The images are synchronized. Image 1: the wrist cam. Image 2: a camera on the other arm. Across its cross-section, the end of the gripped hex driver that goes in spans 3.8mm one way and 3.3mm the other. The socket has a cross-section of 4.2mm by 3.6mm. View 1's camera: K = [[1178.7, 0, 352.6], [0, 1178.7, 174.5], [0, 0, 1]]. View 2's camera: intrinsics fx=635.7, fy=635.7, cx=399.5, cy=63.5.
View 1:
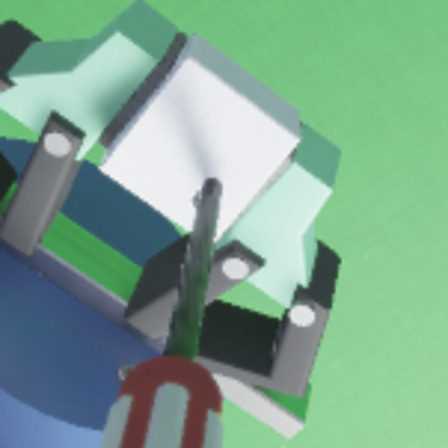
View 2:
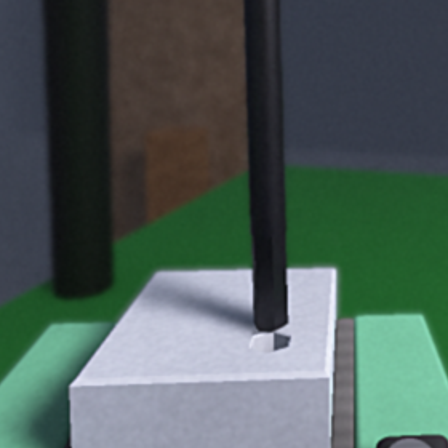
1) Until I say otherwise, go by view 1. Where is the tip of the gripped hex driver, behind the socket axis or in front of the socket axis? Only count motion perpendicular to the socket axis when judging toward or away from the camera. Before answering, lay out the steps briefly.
View 1: leading end at (212, 186), socket at (203, 201)
View 2: leading end at (271, 324), socket at (270, 341)
Let g be the gap along the axis, d the offset away from view 1's camera, and s the offset to the right in view 1
s ≈ 1.1 mm
In view 1 it looks -2.6 mm out along the axis: 0.37 g + 0.93 d - 0.01 s = -2.6
In view 2 it looks 1.6 mm out along the axis: 0.88 g - 0.44 d + 0.16 s = 1.6
Solving: g = 0.2 mm, d = -2.9 mm
So: in front
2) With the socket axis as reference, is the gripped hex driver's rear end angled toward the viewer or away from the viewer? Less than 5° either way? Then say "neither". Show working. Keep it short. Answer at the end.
If it were straight, the gripped hex driver would be seen about 21° from end-on
It's seen about 19° from end-on
Its rear end leans 21 - 19 = 2° toward the viewer, so its leading end points away from the viewer
So: neither
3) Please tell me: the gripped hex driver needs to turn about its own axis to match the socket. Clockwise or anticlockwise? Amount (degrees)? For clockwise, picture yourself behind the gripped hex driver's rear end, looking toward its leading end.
clockwise, 18°
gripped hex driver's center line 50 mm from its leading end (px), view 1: (187, 315)
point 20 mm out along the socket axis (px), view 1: (194, 249)
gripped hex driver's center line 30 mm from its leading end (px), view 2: (263, 39)
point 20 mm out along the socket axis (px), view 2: (269, 145)
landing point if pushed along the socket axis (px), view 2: (271, 326)
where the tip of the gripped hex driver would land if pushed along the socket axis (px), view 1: (212, 186)
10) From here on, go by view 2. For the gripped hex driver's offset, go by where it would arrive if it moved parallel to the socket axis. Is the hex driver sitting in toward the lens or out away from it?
out
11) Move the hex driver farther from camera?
No
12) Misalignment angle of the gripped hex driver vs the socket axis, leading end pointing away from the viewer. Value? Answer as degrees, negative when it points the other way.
-1
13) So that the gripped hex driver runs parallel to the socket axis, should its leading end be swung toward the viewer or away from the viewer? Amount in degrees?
away, 1°
